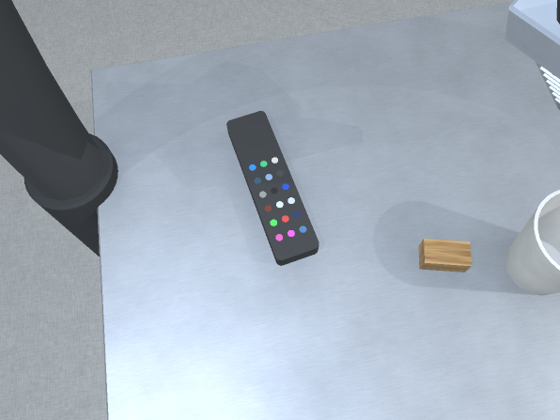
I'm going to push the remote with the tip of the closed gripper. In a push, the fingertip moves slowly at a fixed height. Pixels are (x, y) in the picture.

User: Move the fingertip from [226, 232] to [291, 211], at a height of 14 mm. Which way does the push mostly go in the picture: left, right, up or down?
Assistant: right

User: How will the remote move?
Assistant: It slides, and turns counterclockwise by about 20° (seen from above).
